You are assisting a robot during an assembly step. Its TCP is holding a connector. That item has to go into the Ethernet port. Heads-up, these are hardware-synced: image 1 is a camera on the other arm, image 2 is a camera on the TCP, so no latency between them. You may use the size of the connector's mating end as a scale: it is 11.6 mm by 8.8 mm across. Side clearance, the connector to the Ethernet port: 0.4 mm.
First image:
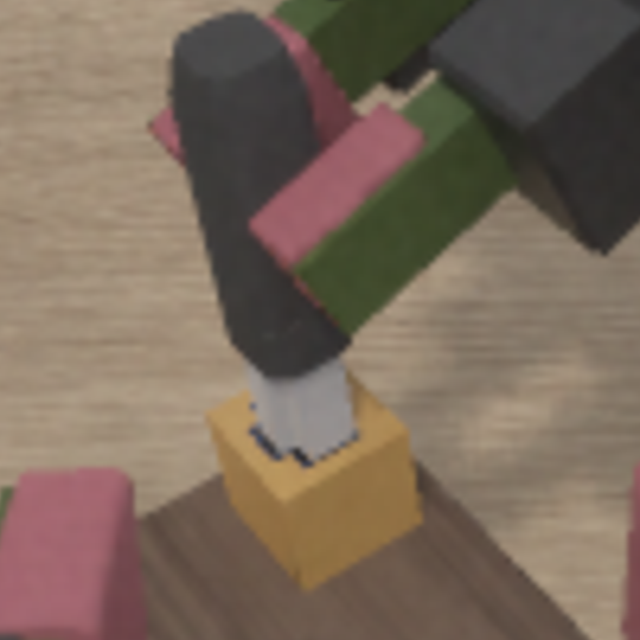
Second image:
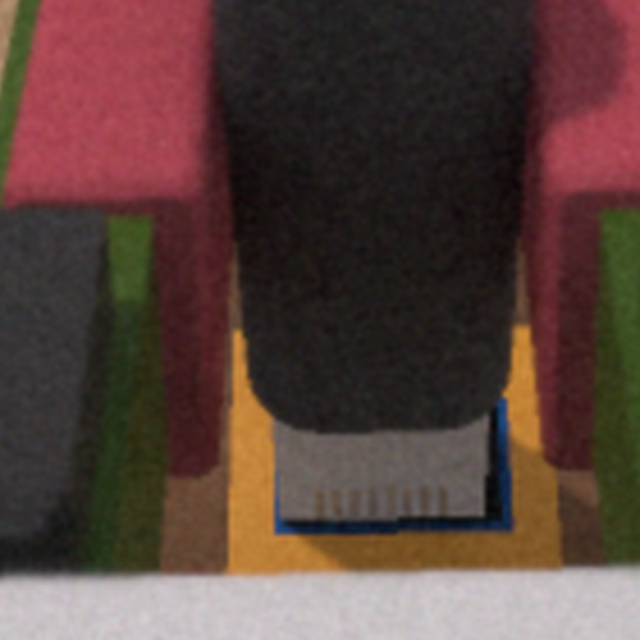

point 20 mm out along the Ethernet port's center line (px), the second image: [391, 281]
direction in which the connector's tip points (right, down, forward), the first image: [0.11, 0.66, 0.74]
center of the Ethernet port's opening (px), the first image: [304, 421]
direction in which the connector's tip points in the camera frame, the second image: [0.01, 0.64, 0.77]
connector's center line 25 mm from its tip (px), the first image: [276, 274]
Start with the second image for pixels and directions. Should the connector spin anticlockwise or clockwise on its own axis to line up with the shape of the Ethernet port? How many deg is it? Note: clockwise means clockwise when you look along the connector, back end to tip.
0°
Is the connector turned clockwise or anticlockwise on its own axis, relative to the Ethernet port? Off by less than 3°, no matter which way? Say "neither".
neither
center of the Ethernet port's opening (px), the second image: [392, 465]
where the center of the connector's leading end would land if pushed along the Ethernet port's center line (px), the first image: [309, 423]
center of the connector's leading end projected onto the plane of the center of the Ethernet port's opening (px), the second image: [380, 468]
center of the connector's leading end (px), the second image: [380, 467]
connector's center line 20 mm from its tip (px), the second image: [377, 283]
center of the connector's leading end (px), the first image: [309, 422]
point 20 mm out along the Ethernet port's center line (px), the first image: [279, 304]
